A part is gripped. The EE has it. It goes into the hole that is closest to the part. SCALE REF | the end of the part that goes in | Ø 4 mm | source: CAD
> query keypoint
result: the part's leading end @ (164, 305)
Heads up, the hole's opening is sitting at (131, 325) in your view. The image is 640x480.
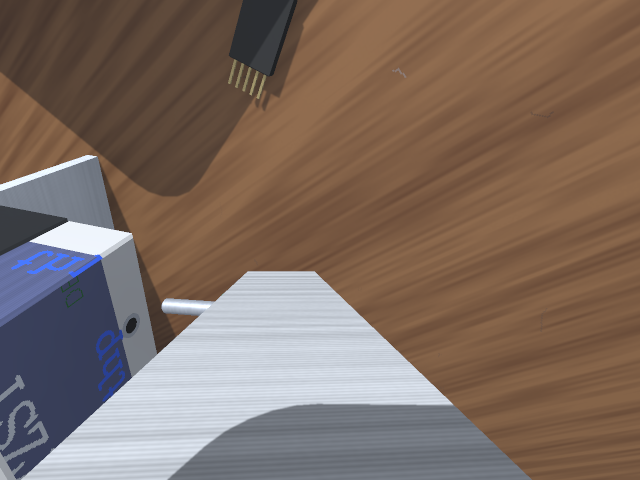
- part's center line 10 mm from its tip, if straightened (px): (198, 313)
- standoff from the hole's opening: 10 mm
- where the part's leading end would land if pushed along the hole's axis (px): (133, 298)
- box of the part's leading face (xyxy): [161, 300, 167, 310]
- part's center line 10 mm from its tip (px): (197, 308)
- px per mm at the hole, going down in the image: 3.8
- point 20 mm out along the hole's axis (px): (195, 341)
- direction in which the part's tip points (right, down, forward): [-0.97, -0.02, 0.24]
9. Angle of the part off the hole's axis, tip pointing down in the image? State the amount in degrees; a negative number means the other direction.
+7
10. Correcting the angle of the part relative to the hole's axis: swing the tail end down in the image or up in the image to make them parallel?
down
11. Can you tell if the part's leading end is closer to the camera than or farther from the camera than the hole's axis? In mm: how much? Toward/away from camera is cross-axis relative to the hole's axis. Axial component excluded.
4 mm closer
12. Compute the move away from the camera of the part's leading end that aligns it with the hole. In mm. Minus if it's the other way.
+4
